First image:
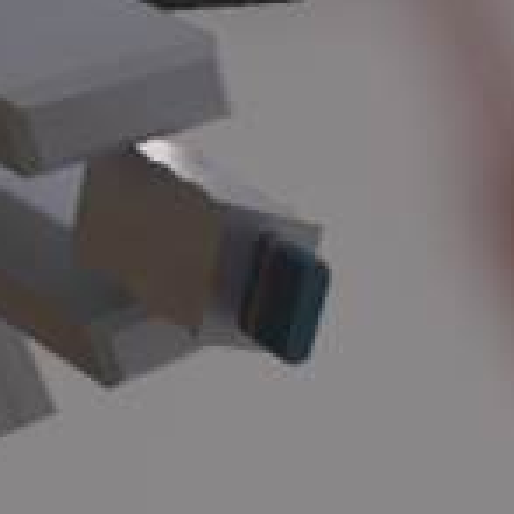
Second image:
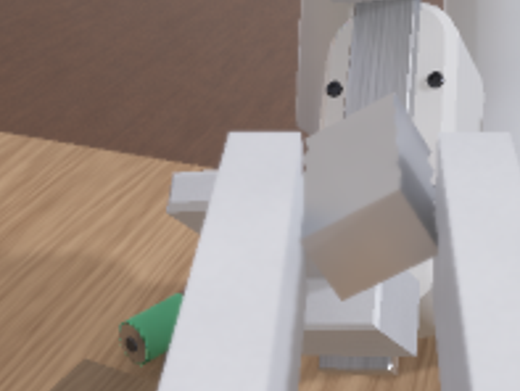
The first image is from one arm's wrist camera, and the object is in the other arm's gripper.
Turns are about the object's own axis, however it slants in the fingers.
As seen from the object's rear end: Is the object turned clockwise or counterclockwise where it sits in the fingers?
counterclockwise
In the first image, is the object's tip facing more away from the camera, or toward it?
toward
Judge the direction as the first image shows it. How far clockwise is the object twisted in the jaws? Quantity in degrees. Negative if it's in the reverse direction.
30
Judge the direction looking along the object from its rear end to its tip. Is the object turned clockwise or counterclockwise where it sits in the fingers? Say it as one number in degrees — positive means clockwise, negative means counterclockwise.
-30
